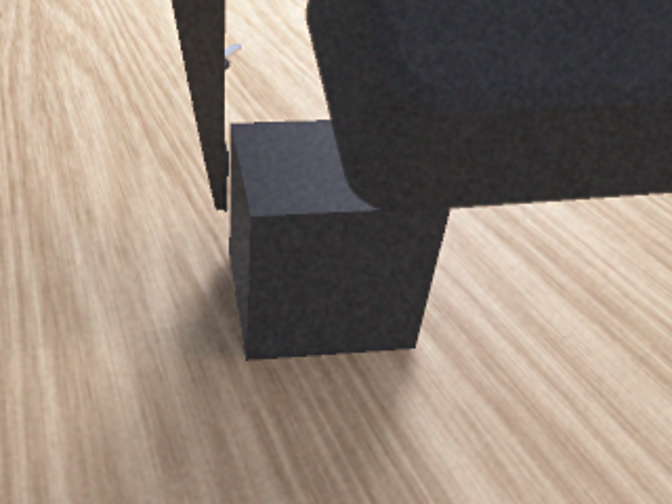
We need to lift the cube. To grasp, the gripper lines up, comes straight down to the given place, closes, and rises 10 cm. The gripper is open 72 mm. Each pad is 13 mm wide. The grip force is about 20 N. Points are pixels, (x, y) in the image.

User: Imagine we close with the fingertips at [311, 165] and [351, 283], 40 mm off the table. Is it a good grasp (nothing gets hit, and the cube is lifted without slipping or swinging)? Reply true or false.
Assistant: true
